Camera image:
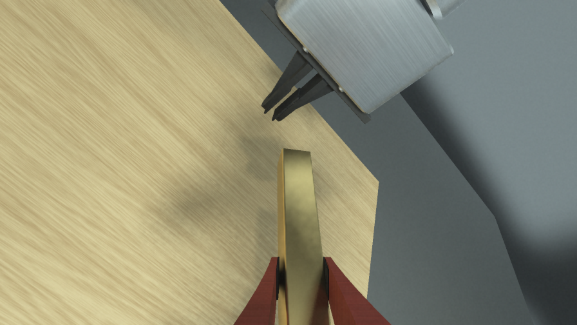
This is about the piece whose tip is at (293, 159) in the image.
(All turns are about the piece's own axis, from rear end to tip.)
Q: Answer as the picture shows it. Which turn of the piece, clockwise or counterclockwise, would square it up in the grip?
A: Counterclockwise
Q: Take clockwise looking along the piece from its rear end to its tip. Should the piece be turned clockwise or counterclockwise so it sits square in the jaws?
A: Counterclockwise
